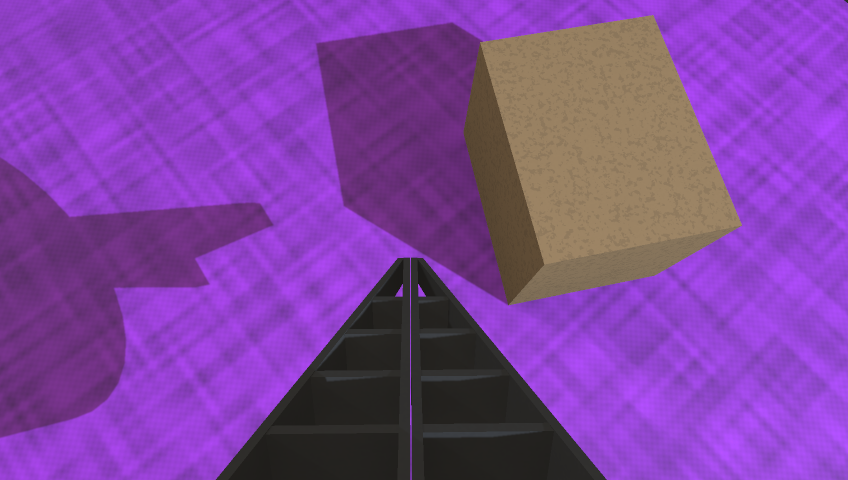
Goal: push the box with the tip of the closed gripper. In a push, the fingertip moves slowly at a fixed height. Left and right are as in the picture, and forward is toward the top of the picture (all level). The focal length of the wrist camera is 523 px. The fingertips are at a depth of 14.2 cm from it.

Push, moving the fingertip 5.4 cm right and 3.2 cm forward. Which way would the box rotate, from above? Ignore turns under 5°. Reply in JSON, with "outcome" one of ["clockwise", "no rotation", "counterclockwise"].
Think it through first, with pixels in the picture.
The push goes from [410, 269] to [594, 164].
In the picture, it goes mostly right.
The center of mass is at [575, 170]. Projected to the push's height, it's at [598, 135].
The push's line passes below the center of mass.
Pushing right, below the center of mass, turns it counterclockwise.
Answer: {"outcome": "counterclockwise"}

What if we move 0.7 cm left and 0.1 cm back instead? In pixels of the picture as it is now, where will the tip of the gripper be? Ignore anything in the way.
[383, 272]

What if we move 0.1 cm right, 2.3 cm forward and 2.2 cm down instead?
[414, 219]
